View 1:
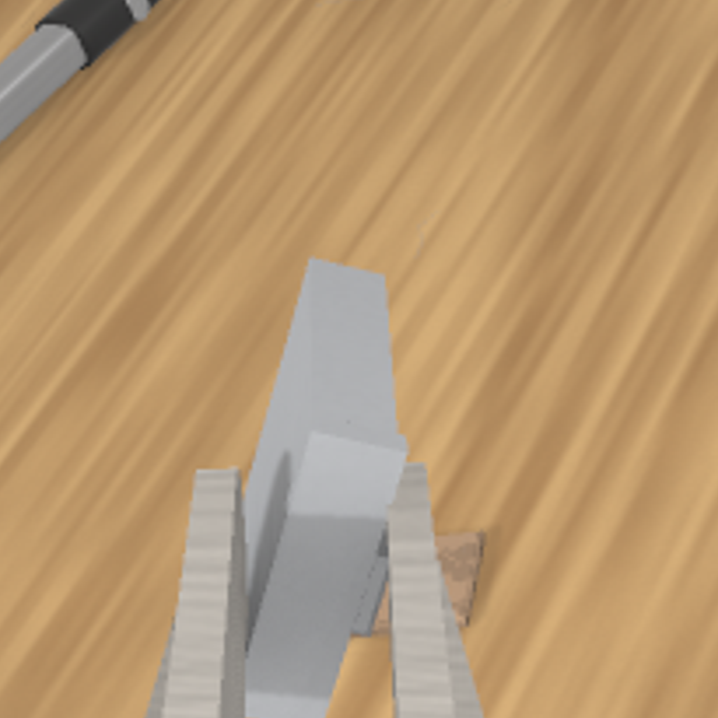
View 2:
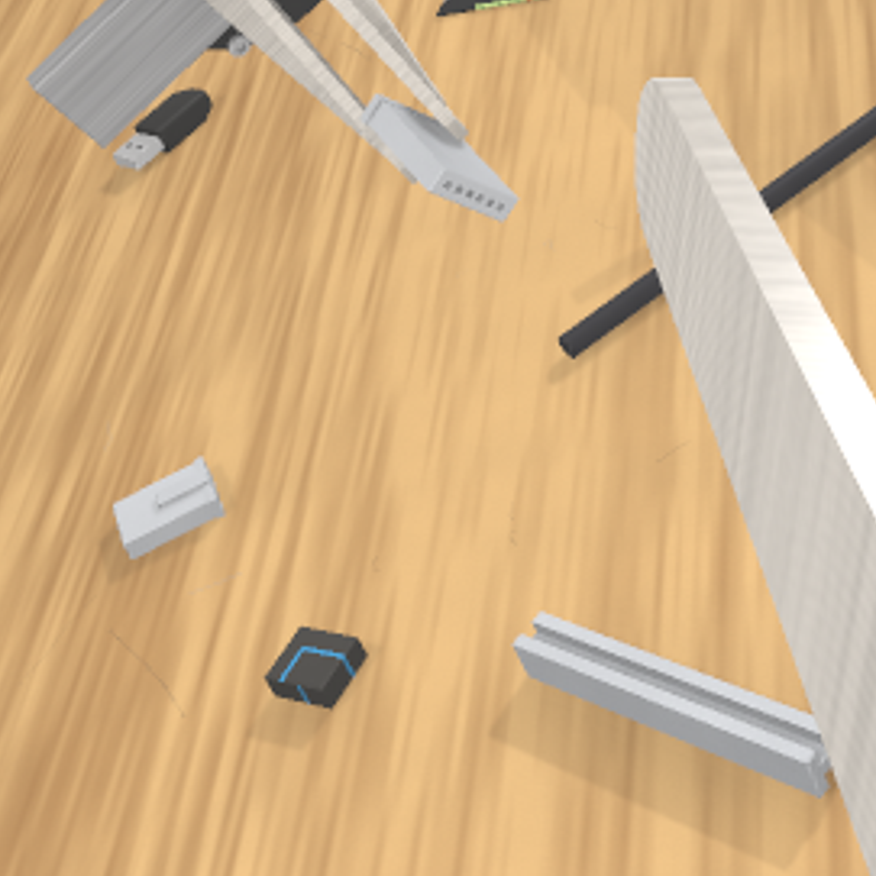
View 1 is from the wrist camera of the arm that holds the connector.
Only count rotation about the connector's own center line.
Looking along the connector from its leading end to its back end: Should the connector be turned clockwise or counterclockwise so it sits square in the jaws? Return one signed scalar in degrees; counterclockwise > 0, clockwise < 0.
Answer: -17
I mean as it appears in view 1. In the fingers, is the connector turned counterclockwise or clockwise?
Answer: Clockwise
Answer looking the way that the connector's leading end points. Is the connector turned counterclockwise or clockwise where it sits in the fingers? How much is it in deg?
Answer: Clockwise, 17 deg
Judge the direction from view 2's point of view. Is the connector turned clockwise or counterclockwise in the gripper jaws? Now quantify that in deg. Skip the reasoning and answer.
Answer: Counterclockwise, 17 deg
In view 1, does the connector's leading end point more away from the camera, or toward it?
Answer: Away
